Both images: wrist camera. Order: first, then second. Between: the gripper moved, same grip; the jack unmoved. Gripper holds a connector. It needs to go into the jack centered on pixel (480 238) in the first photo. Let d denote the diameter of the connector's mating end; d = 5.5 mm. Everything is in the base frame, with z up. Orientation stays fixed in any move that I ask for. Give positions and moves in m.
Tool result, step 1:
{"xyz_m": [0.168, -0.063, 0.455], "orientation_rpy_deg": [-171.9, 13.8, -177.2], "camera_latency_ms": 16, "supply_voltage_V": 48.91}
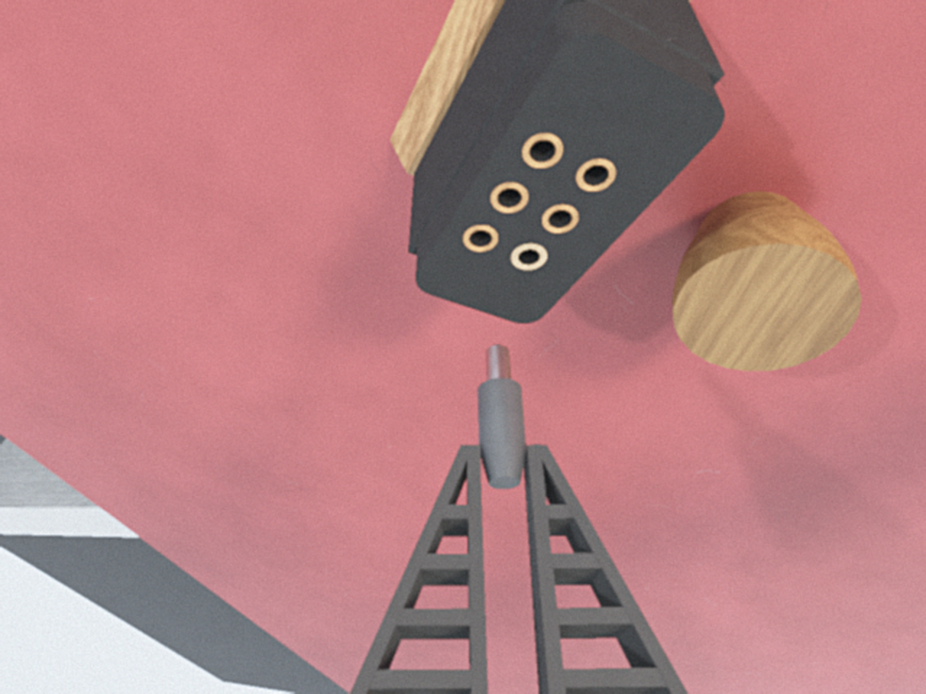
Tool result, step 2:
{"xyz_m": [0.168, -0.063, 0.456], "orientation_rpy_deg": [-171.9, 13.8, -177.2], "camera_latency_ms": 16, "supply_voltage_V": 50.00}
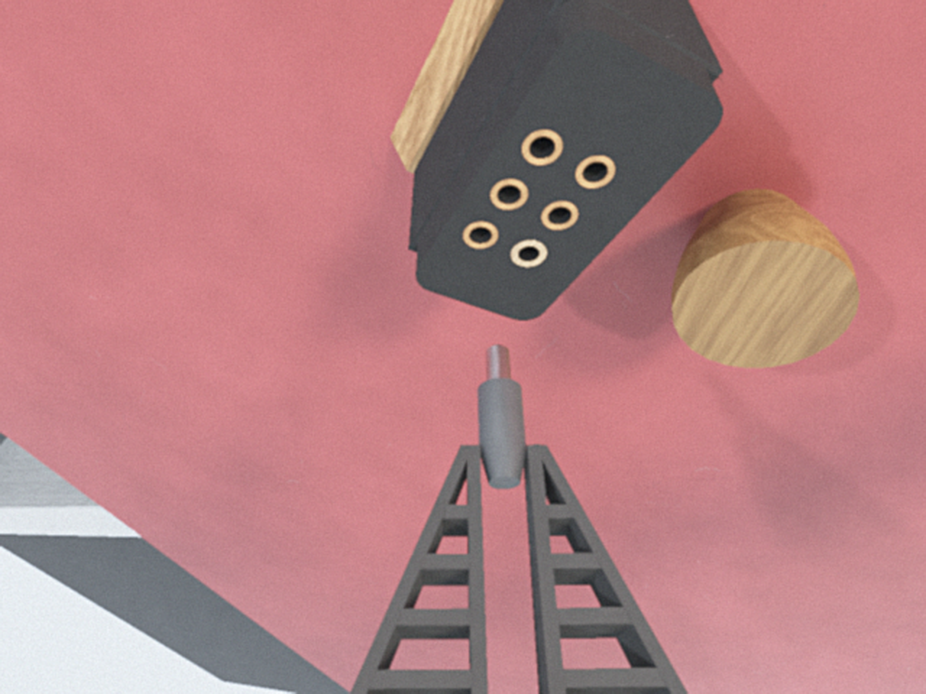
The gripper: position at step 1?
[0.168, -0.063, 0.455]

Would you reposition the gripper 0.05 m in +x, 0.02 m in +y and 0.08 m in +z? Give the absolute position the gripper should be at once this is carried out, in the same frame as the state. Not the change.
[0.218, -0.043, 0.536]
